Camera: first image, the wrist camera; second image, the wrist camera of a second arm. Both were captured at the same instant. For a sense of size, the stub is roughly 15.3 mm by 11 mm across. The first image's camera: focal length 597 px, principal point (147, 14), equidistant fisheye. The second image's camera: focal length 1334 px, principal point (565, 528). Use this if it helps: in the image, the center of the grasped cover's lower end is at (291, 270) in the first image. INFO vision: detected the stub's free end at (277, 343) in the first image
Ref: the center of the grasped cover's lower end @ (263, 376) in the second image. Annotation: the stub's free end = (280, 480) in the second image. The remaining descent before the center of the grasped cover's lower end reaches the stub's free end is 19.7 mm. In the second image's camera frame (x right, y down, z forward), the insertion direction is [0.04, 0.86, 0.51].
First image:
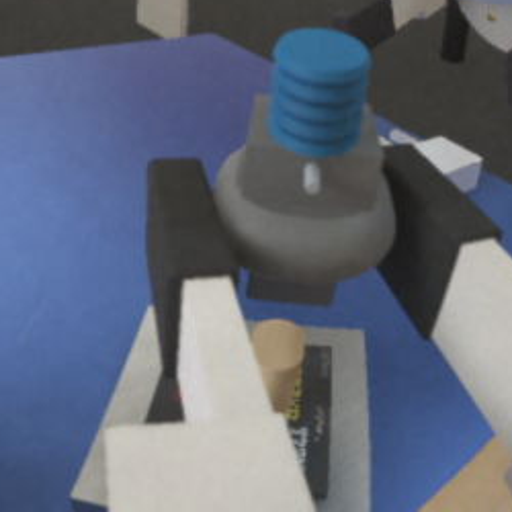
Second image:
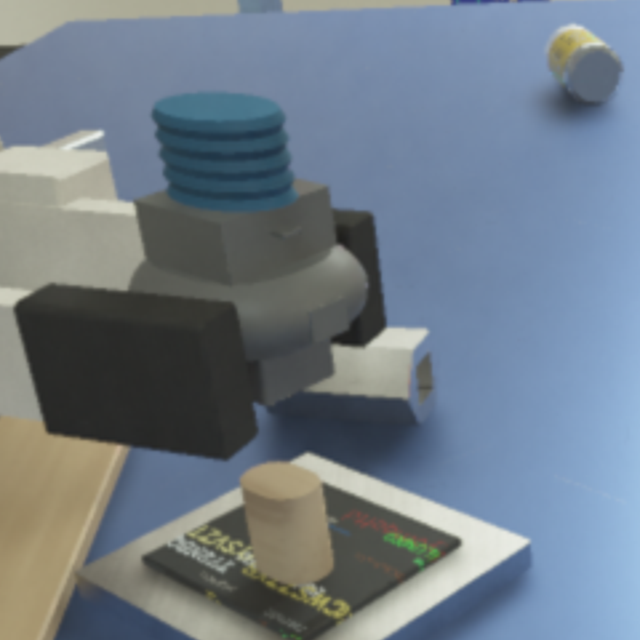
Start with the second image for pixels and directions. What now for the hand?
It's lined up and straight, so slide it straight on.

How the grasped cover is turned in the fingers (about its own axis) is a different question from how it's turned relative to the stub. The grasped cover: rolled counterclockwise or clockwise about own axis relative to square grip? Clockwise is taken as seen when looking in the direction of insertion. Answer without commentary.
Clockwise
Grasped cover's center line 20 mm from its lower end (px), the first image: (305, 180)
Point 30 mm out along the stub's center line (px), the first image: (298, 227)
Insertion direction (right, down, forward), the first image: [-0.01, 0.97, 0.24]
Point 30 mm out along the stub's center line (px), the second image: (252, 318)
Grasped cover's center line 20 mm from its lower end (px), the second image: (243, 261)
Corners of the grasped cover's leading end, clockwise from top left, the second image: (188, 379), (260, 347), (338, 374), (266, 408)
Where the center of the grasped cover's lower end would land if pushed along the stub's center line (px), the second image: (281, 480)
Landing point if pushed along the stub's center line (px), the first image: (277, 342)

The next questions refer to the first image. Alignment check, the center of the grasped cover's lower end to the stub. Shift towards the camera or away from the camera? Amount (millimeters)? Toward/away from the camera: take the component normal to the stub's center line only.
0.2 mm towards

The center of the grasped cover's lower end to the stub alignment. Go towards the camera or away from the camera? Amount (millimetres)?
0.2 mm towards
